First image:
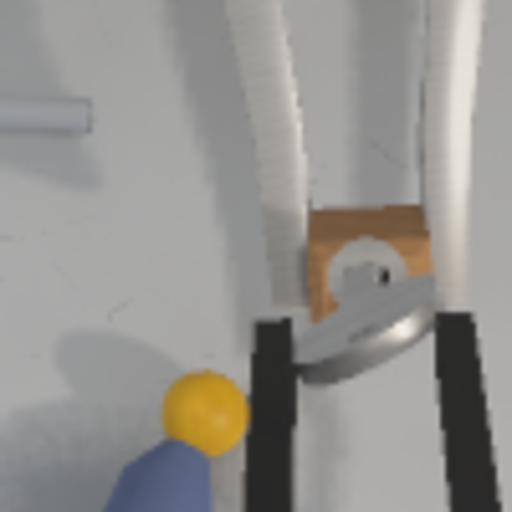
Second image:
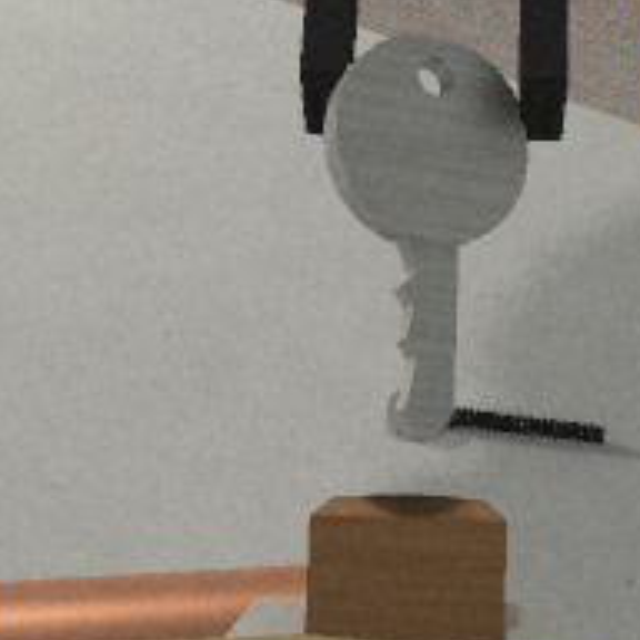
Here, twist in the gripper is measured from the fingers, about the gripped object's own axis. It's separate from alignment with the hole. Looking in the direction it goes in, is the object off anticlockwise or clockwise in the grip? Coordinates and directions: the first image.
anticlockwise

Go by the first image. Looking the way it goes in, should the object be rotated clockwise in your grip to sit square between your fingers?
Yes

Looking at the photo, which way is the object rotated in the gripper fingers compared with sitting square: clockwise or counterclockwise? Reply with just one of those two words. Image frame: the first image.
counterclockwise

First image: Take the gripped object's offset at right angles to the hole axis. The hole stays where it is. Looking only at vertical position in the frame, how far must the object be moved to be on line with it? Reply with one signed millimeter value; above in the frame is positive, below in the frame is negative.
-2.6 mm

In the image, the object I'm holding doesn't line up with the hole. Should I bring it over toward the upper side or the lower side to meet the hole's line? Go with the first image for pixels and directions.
lower

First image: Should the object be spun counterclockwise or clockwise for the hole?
Clockwise
